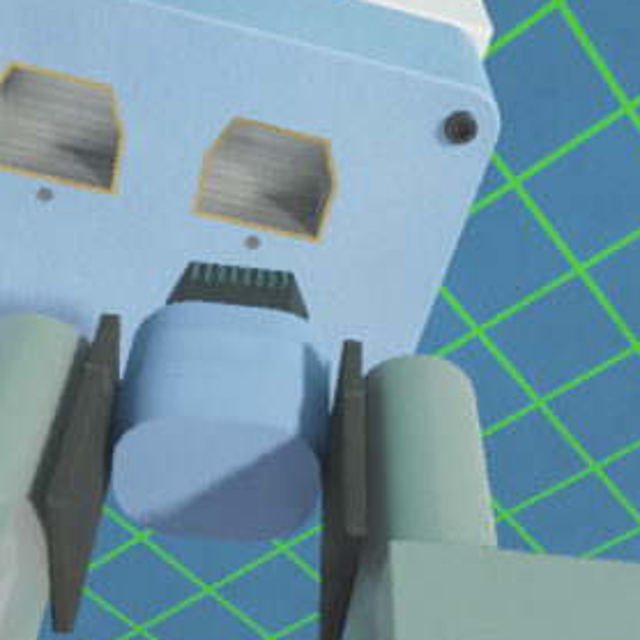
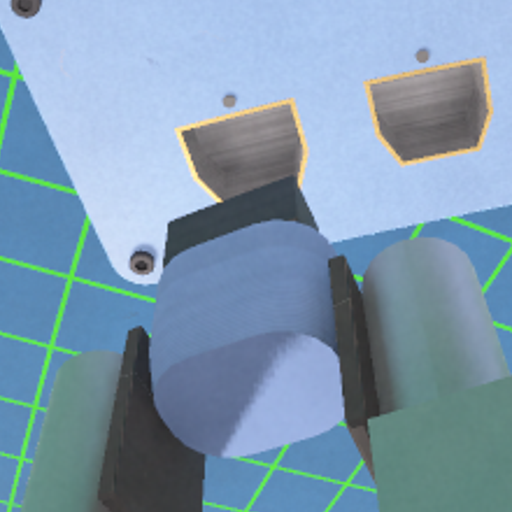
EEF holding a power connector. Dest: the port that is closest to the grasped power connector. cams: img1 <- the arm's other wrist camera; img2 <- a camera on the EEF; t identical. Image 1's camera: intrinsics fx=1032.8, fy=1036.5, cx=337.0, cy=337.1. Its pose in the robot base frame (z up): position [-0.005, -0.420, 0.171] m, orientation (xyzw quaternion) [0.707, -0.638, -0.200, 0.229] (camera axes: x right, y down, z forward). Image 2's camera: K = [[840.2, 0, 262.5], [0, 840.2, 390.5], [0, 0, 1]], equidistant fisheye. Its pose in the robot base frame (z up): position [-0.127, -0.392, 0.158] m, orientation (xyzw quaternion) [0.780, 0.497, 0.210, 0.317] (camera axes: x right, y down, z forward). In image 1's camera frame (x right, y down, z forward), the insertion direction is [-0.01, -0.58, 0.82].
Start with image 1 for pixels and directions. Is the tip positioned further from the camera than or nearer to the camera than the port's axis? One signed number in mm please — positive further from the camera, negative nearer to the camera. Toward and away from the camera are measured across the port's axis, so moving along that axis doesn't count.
3.3

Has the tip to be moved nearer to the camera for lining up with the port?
Yes

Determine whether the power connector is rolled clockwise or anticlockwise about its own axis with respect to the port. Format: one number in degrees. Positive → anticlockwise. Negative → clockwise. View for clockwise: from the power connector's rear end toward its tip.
8

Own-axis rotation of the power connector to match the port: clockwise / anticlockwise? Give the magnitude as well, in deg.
8° clockwise

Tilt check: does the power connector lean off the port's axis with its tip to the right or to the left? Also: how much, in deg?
0°
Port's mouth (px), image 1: [269, 180]
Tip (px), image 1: [237, 315]
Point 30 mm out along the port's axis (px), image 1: [257, 300]
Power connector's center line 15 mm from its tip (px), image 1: [227, 396]
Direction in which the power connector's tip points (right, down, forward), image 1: [-0.01, -0.58, 0.82]
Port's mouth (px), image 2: [247, 156]
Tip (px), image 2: [252, 239]
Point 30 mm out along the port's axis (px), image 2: [247, 271]
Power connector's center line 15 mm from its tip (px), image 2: [253, 316]
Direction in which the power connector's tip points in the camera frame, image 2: [-0.01, -0.70, 0.71]
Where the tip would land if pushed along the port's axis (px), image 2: [252, 134]
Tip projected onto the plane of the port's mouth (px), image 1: [251, 199]

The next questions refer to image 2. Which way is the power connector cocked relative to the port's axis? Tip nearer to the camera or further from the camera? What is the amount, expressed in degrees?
0°
